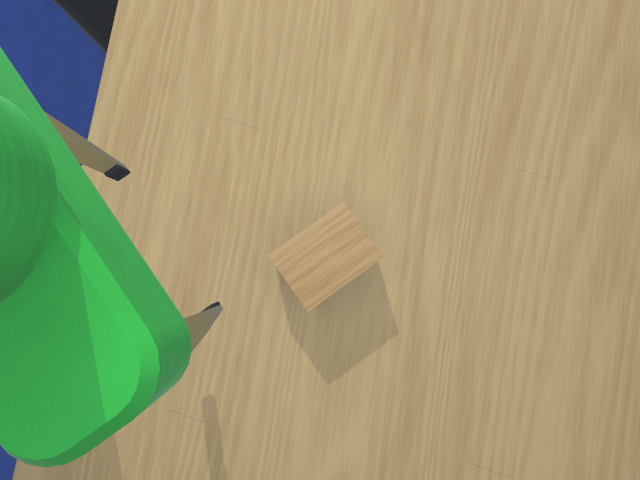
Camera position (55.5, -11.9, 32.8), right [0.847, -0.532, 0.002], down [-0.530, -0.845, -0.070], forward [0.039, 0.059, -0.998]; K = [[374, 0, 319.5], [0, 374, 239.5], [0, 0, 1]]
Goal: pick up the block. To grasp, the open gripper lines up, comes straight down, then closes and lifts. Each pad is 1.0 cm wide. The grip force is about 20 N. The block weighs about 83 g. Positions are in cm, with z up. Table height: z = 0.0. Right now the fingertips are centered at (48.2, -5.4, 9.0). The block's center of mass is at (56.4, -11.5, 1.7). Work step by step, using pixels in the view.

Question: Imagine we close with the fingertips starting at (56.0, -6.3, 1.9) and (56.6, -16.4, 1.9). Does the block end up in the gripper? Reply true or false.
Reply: Open fingertips: (289, 206) and (360, 306)
Their height above the table: 1.9 cm
Way in: clear.
The fingers overlap it by 1.6 cm from their tips.
Width at the pads: 5.3 cm
Once gripped, the pads press on it head-on.
Weight: about 83 g
Center of mass: (325, 256), 0.1 cm horizontally from the middle of where it's gripped
The pads can hold that.
Answer: true
